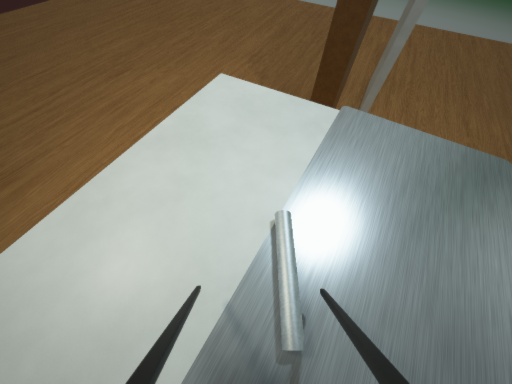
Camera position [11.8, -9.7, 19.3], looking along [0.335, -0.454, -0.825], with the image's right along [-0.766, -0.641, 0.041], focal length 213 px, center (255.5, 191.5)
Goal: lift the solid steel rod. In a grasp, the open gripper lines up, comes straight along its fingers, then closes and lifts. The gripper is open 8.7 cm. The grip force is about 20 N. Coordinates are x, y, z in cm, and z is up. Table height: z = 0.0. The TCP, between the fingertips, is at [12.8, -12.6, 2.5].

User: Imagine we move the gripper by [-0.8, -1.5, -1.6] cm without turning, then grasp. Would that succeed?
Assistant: Yes.

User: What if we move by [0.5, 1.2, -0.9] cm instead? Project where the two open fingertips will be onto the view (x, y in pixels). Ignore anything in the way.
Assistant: [186, 298] and [302, 300]

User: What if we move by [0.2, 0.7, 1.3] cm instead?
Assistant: [187, 290] and [318, 293]

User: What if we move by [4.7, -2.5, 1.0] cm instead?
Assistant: [182, 219] and [289, 223]

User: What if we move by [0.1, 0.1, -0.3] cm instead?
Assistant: [200, 288] and [317, 291]
